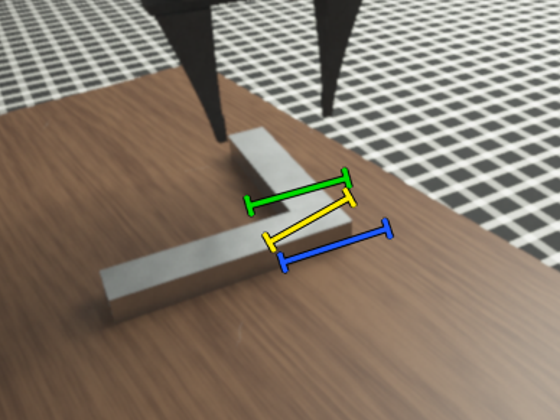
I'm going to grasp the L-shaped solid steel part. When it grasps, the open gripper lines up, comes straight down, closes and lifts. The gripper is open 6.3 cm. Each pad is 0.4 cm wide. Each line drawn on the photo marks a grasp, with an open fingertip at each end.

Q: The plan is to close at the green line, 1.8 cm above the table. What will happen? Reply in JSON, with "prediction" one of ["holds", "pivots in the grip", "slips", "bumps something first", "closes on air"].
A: {"prediction": "closes on air"}
